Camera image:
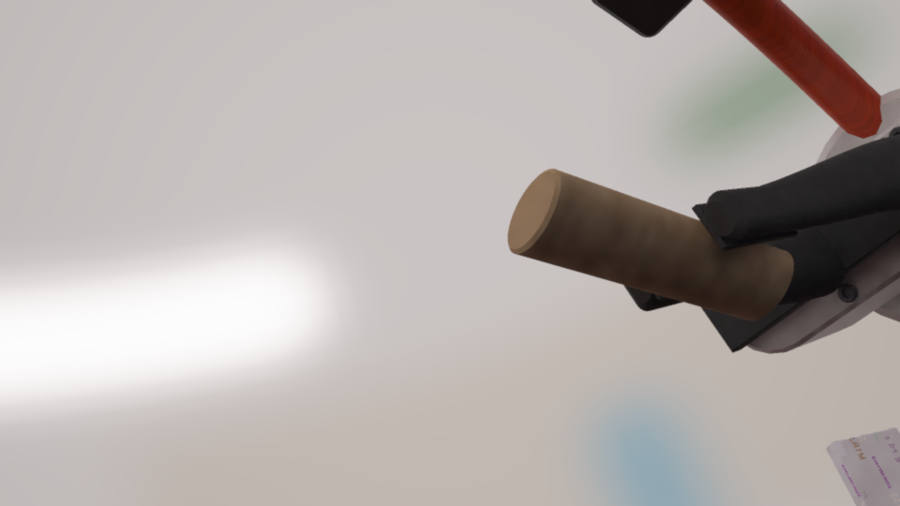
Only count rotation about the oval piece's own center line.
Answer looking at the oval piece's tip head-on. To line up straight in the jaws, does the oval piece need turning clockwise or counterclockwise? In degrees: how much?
21.9° clockwise

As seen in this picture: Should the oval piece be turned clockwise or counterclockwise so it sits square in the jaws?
clockwise

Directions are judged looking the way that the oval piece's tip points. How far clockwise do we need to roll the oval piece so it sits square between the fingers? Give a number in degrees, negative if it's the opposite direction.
-21.9

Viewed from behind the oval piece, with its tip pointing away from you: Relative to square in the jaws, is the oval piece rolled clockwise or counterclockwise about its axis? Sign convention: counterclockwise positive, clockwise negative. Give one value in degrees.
-21.9
